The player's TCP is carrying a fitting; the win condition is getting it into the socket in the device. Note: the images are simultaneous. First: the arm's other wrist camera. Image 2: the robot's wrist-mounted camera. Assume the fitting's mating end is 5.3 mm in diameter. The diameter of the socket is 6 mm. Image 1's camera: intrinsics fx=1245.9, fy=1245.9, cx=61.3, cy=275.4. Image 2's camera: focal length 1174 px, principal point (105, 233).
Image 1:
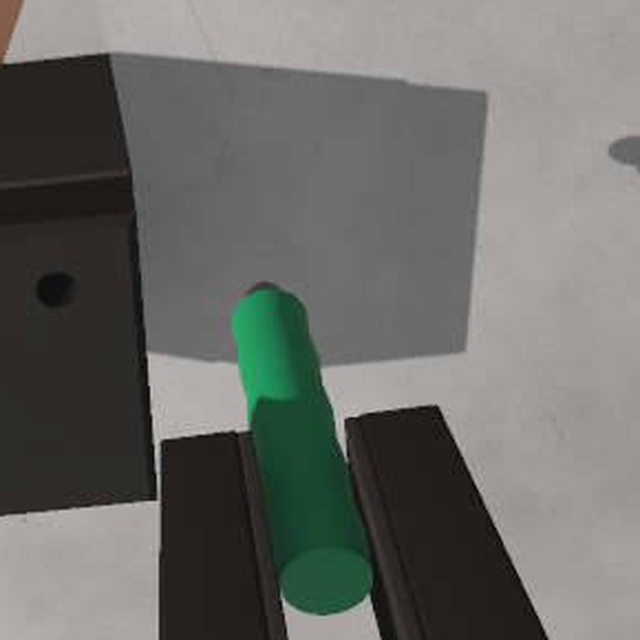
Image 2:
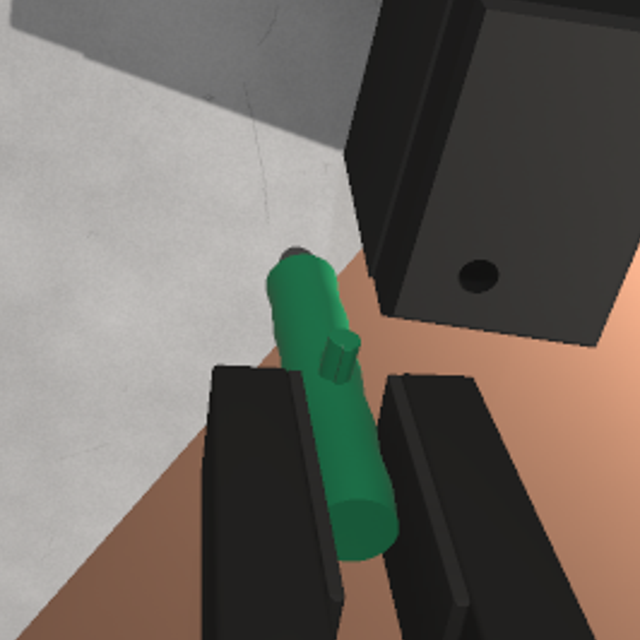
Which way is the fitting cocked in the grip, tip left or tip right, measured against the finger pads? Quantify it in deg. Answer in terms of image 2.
0 deg
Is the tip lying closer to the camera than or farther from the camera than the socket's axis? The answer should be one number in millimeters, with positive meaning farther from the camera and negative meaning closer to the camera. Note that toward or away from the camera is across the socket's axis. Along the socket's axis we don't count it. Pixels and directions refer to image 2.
-13.1
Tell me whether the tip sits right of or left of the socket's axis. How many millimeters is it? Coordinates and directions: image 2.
Left, 25.3 mm
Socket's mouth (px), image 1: (56, 290)
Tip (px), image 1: (263, 293)
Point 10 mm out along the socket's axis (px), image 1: (59, 329)
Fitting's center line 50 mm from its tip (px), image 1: (319, 548)
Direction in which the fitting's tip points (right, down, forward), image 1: [0.02, -0.52, 0.85]
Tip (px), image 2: (295, 257)
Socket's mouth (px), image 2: (478, 276)
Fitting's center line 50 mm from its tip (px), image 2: (347, 499)
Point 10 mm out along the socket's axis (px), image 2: (491, 313)
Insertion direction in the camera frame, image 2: [0.08, -0.50, 0.86]
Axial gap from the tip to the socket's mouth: 4.6 mm
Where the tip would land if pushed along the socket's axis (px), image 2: (293, 242)
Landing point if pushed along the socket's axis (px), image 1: (257, 276)
